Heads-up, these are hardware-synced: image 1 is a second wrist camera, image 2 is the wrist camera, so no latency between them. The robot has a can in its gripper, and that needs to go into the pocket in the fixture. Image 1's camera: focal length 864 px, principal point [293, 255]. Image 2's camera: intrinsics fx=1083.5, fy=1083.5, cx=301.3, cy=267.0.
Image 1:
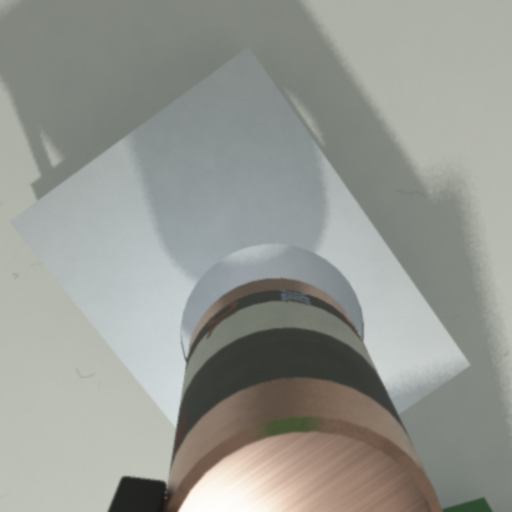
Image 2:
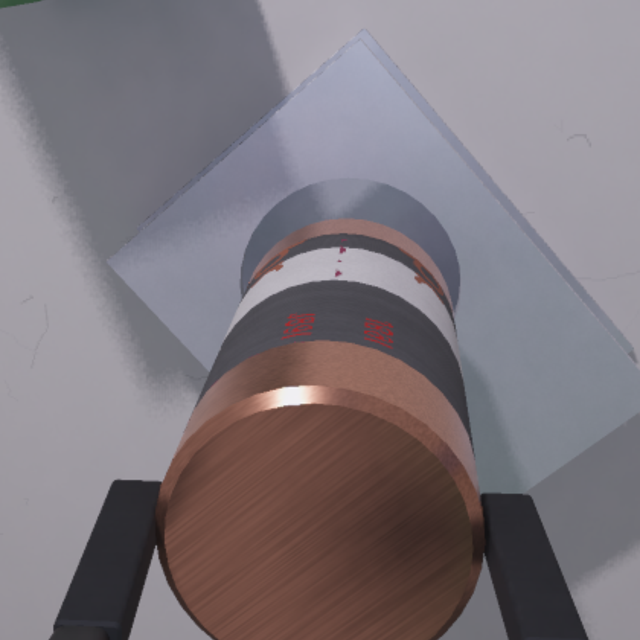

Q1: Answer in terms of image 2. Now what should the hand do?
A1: It's lined up and straight, so slide it straight in.
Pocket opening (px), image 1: [273, 333]
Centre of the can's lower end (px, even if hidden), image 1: [275, 361]
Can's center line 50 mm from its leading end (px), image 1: [285, 428]
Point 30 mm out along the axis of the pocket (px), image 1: [277, 364]
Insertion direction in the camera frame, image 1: [-0.07, -0.21, 0.98]
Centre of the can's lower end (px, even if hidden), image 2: [347, 317]
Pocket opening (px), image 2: [349, 286]
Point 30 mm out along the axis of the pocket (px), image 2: [344, 323]
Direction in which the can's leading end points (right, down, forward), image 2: [0.08, -0.29, 0.95]
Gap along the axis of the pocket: 27 mm
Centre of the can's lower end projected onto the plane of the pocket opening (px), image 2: [351, 285]
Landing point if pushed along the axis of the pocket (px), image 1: [271, 334]
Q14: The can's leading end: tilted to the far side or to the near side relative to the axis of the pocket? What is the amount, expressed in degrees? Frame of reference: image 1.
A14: 0°
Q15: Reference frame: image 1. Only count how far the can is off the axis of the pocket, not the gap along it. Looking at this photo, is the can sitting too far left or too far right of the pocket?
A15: It's sitting too far left.
